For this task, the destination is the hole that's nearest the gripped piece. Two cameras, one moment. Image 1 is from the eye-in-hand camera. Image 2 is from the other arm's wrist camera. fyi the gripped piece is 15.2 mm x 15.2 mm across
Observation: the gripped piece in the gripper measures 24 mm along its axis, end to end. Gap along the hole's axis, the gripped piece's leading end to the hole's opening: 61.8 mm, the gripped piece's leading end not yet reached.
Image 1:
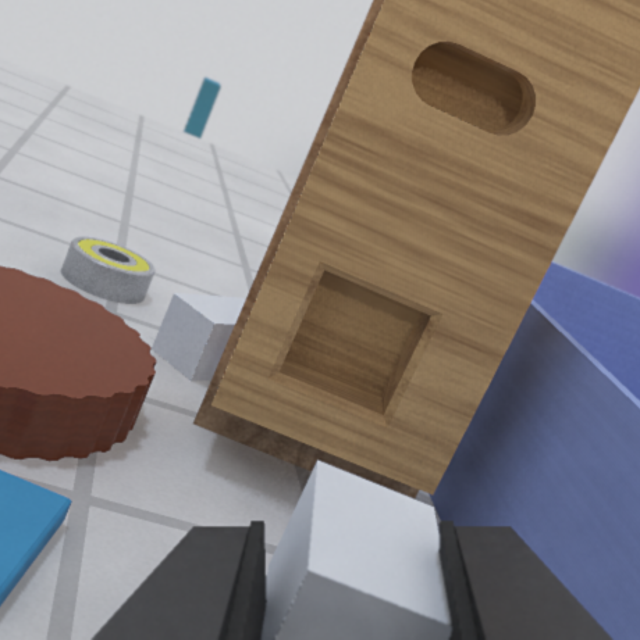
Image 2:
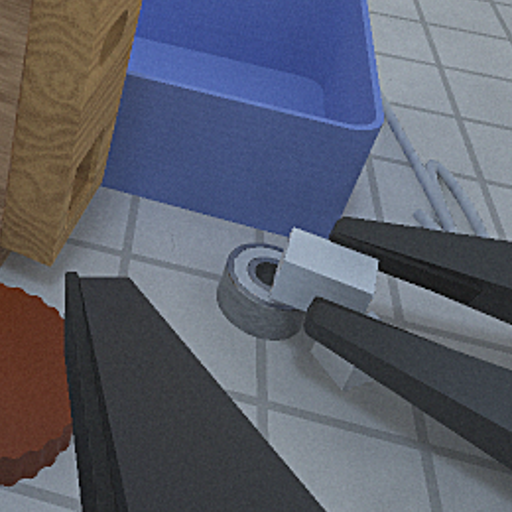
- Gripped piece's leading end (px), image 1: (350, 536)
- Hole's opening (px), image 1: (354, 346)
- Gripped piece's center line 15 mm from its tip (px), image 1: (350, 607)
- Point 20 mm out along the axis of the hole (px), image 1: (354, 383)
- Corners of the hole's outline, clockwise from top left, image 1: (324, 271), (432, 318), (383, 418), (278, 374)
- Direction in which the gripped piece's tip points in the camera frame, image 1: [0.00, -0.26, 0.97]
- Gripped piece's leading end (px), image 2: (281, 261)
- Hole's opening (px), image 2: (85, 177)
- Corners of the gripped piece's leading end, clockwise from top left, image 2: (293, 226), (284, 260), (269, 297), (278, 263)
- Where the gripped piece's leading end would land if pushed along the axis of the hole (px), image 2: (84, 185)
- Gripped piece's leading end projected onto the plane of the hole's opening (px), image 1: (351, 370)

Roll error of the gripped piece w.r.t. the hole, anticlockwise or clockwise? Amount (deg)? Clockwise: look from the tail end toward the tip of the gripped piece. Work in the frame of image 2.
0°

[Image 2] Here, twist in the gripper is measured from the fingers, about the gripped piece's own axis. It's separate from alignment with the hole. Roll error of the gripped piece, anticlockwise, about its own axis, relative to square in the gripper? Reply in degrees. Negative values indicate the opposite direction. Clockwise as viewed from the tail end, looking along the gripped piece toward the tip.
-24

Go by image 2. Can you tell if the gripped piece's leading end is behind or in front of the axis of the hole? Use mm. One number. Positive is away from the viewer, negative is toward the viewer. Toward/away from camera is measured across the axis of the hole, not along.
4

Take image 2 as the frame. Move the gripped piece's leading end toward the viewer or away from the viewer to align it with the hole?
Toward

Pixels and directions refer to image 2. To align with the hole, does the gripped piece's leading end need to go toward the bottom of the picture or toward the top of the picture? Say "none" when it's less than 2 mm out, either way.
Up

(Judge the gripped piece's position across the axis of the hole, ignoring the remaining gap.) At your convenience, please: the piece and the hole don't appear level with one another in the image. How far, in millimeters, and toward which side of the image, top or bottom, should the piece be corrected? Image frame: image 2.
Toward the top, 3 mm

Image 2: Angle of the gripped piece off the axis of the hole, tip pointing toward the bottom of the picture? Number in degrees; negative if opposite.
0

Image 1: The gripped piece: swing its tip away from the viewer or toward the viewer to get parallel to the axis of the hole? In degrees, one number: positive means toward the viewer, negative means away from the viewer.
0
